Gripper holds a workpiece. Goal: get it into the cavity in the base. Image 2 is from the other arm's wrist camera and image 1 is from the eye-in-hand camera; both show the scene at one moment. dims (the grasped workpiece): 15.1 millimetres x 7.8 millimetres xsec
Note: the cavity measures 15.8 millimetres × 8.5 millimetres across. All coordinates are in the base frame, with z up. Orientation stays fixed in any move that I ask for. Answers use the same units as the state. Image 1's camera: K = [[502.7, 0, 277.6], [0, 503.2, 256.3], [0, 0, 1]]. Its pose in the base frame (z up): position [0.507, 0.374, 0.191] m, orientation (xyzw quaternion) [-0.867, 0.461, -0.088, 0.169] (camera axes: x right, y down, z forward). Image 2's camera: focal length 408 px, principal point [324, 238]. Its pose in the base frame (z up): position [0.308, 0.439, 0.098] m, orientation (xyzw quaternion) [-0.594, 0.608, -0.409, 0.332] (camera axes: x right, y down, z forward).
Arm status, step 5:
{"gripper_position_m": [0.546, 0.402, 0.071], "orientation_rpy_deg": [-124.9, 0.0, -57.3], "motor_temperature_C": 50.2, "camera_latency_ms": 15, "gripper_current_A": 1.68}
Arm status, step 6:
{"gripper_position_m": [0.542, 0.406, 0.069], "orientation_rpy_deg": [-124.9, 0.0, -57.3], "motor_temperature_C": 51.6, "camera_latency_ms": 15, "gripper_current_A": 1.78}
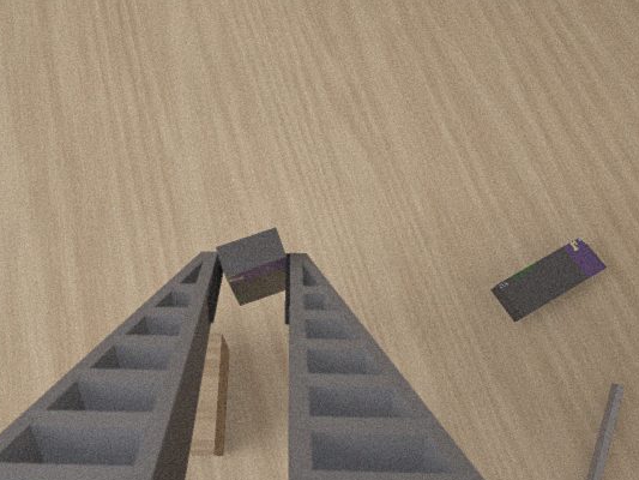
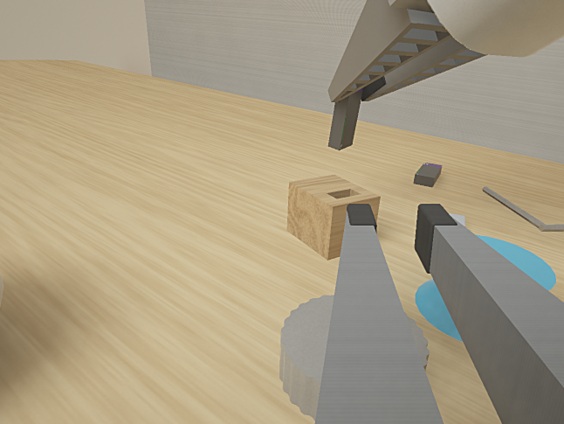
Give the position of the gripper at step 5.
[0.546, 0.402, 0.071]

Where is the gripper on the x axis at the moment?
0.542

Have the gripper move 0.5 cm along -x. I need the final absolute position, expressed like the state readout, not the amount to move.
[0.537, 0.406, 0.069]
